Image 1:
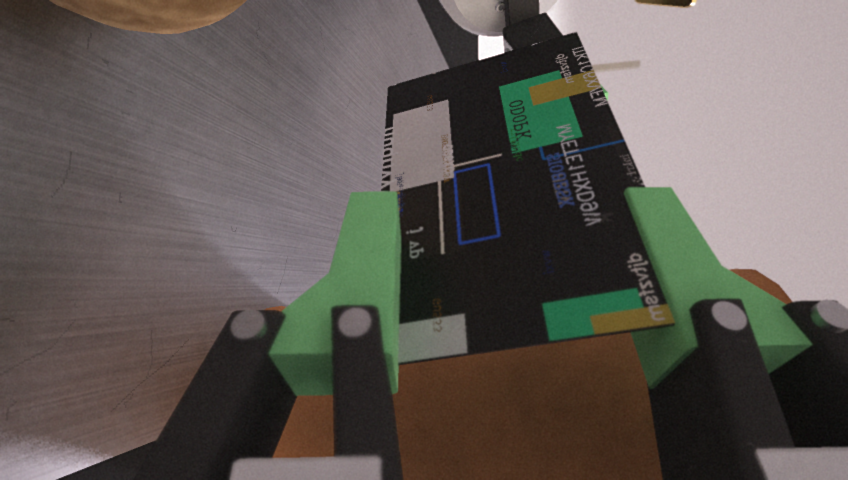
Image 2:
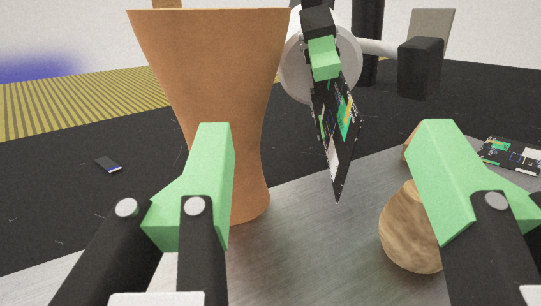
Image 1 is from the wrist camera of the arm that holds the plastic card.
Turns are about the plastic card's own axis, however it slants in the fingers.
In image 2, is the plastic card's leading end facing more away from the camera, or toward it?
Toward
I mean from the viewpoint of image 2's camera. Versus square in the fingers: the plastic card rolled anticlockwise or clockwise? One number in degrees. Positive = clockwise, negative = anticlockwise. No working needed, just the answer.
17
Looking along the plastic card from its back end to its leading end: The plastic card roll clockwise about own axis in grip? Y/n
No
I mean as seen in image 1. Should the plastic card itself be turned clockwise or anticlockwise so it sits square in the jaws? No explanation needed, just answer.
Clockwise
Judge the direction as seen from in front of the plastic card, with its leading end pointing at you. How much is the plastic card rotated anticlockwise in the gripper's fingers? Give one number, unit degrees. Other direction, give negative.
-17
